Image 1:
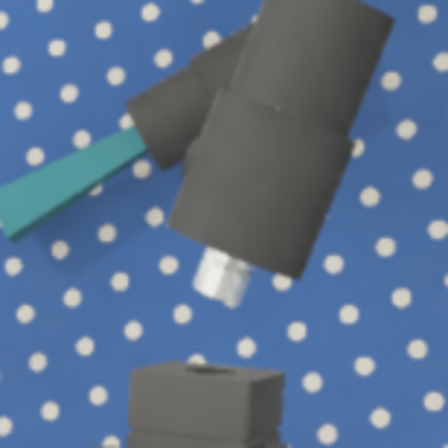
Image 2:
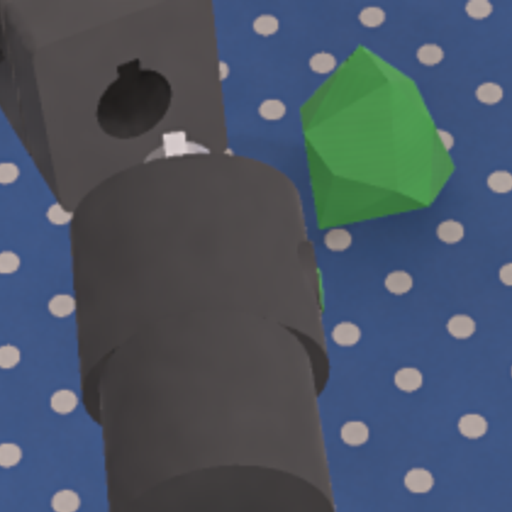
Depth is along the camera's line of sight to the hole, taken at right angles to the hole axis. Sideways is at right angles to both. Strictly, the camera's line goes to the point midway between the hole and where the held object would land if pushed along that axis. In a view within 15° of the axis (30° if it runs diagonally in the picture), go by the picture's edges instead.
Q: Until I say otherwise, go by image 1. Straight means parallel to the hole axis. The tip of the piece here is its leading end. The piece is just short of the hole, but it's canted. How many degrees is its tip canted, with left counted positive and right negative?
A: +18°

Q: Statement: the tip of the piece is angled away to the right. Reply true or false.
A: false

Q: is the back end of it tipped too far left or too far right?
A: right

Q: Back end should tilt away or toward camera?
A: away

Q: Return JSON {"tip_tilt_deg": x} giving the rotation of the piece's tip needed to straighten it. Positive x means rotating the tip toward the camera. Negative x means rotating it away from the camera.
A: {"tip_tilt_deg": 6}
